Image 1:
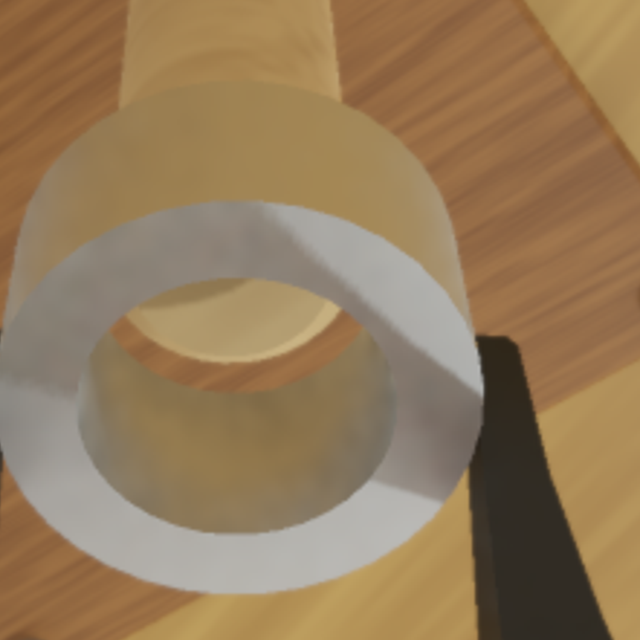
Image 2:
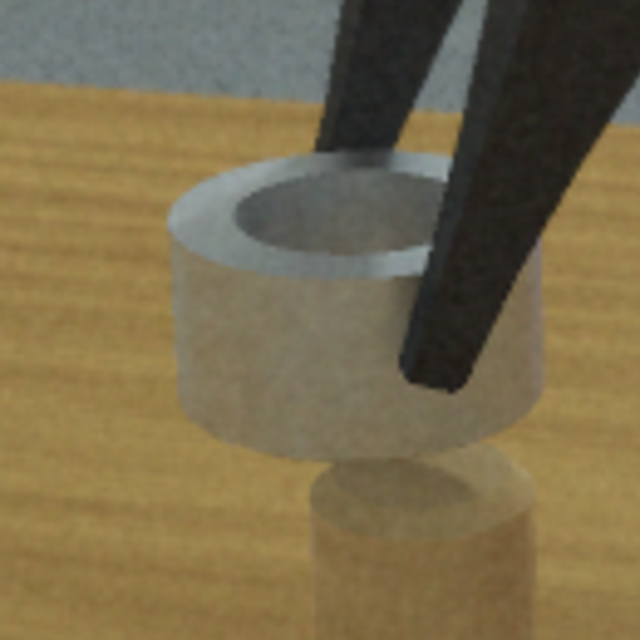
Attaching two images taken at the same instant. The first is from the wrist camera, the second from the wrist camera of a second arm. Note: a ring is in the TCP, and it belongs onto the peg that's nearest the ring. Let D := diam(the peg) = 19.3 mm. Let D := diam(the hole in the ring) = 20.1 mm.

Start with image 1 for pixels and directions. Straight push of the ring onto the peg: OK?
Not yet. Move the ring 5 mm away from the camera. Then slide it straight on.

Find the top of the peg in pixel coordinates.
(230, 273)

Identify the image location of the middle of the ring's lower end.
(234, 277)

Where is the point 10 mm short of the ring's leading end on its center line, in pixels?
(235, 359)

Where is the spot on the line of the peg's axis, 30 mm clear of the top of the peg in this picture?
(232, 535)

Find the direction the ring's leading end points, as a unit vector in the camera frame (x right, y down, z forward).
[0.04, -0.58, 0.82]

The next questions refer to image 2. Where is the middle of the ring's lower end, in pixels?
(361, 387)

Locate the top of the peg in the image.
(421, 469)

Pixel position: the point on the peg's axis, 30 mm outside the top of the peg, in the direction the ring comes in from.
(412, 136)

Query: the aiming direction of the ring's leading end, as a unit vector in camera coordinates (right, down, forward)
[0.01, 0.93, 0.37]

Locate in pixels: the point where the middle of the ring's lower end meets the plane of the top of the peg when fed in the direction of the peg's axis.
(365, 477)

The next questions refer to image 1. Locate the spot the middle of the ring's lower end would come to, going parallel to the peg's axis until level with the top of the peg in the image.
(234, 216)

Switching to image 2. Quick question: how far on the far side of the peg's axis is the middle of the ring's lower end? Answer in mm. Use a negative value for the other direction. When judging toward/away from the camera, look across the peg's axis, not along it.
-1

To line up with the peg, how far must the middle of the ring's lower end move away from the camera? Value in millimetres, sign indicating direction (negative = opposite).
1
